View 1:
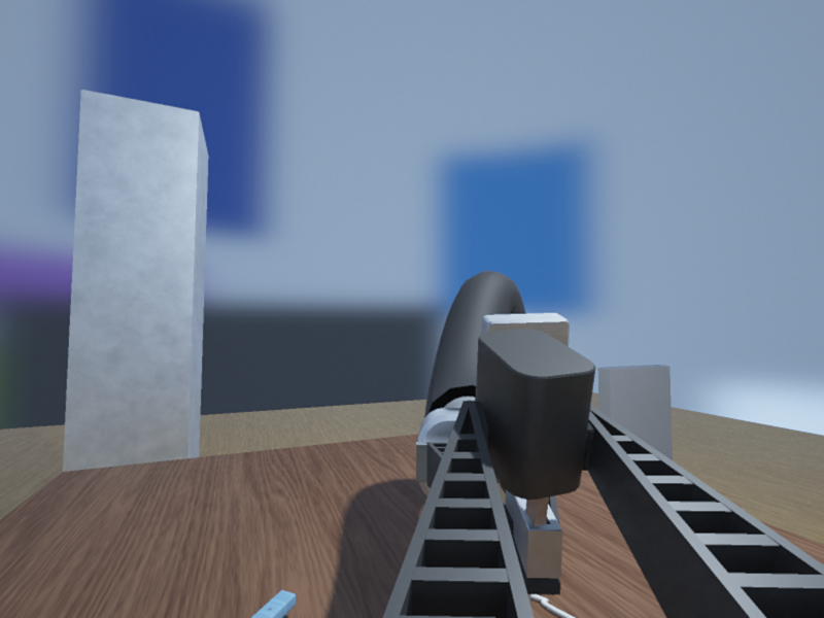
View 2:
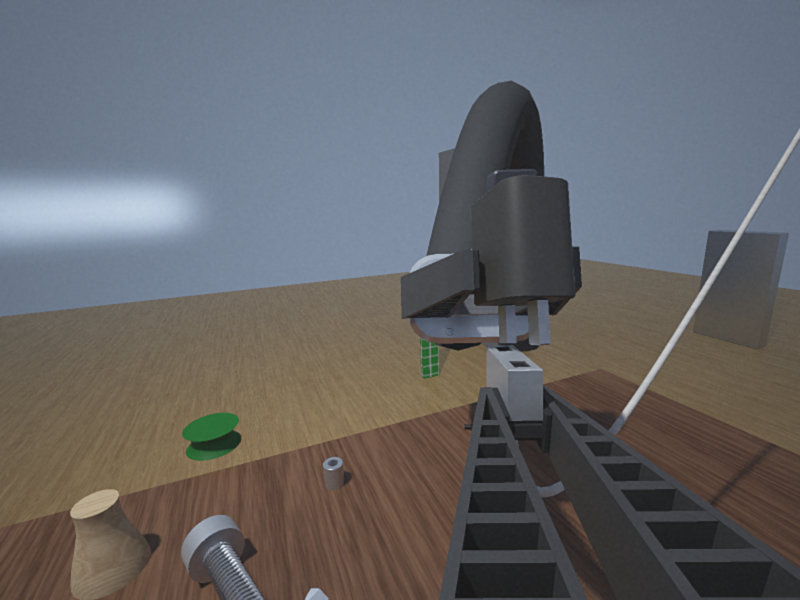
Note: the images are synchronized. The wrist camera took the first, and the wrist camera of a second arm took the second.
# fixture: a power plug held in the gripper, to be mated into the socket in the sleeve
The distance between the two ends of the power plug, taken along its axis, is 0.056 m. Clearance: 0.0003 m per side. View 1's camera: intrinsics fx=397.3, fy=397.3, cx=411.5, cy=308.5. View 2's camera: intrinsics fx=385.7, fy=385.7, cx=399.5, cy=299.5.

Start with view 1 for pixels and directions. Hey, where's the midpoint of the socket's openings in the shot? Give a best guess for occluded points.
(531, 498)

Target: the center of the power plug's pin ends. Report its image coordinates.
(519, 495)

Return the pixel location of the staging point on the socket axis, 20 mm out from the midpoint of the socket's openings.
(532, 446)

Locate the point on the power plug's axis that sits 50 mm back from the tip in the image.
(530, 366)

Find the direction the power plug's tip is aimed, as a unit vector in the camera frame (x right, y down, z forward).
[0.01, 0.96, 0.29]

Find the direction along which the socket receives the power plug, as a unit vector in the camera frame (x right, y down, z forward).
[0.00, 1.00, 0.10]

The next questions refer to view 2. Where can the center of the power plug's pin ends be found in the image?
(522, 344)

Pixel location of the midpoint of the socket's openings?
(511, 355)

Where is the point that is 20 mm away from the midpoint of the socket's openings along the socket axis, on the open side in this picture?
(510, 300)

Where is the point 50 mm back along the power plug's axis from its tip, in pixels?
(515, 211)

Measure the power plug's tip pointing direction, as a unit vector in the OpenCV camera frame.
[0.02, 1.00, -0.09]

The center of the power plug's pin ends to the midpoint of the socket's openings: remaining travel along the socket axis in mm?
3.2 mm

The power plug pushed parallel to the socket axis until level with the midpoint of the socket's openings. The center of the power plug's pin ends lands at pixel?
(522, 353)

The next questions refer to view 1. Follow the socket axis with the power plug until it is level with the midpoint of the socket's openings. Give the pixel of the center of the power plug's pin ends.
(519, 504)

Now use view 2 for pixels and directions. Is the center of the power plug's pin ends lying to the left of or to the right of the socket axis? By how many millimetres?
right, 4.0 mm

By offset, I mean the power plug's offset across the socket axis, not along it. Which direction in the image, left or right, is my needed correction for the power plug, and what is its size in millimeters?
Left, 4.0 mm

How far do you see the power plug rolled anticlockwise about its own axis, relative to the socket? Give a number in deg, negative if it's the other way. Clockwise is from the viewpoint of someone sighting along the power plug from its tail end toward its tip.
15

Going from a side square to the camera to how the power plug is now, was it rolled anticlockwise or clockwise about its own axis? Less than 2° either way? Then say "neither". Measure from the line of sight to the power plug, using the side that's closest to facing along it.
anticlockwise

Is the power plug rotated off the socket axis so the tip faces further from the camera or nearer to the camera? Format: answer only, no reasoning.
nearer

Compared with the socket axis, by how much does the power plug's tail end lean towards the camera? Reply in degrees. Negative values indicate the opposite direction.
-11

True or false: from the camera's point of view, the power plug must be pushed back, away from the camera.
False

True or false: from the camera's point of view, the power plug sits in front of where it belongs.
False

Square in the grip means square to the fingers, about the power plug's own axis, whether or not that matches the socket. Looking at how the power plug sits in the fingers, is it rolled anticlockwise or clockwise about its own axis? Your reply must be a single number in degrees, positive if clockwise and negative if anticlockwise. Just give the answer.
-15
